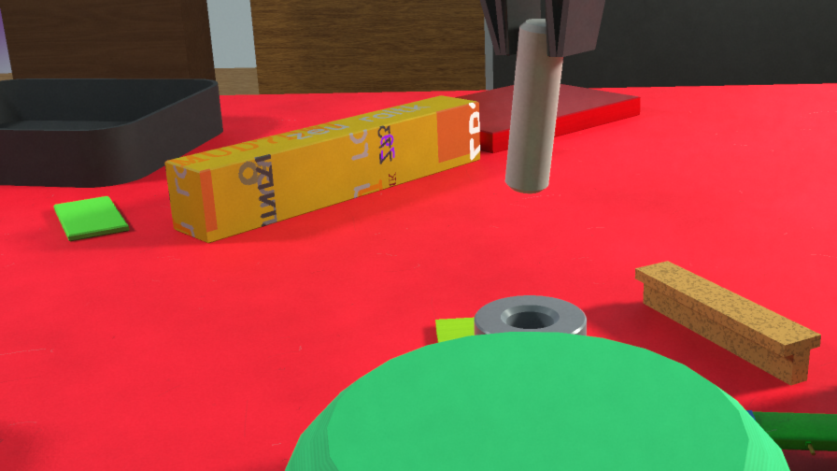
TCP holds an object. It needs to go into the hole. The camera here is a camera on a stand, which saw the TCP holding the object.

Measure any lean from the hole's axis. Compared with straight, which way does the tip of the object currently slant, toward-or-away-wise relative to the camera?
Away from the camera
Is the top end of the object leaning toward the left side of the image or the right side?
Right side
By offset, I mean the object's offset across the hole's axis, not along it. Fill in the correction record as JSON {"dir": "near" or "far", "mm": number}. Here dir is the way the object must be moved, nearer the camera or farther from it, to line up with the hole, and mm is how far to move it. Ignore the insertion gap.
{"dir": "near", "mm": 14.6}
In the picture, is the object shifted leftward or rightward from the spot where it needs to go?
It's shifted leftward.
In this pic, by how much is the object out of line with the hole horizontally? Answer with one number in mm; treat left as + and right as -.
+0.6 mm
